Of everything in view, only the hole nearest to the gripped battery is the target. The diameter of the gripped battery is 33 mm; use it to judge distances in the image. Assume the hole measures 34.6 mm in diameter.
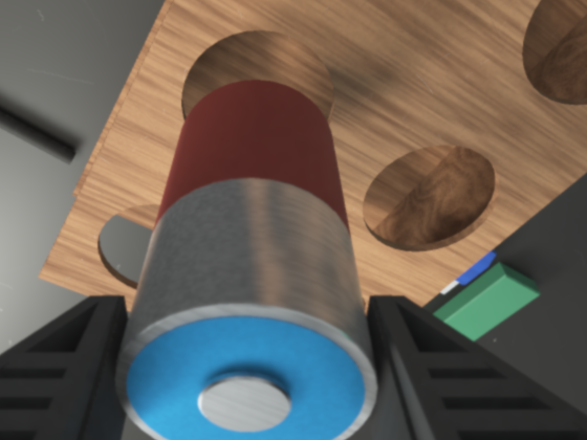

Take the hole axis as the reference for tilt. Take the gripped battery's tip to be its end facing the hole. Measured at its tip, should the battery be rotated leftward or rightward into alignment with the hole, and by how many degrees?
Leftward, 2°
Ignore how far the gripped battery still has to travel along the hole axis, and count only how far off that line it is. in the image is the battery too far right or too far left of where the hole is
too far left
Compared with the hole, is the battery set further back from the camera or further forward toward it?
Further back
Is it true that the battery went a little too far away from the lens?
Yes
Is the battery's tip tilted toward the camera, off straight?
No.
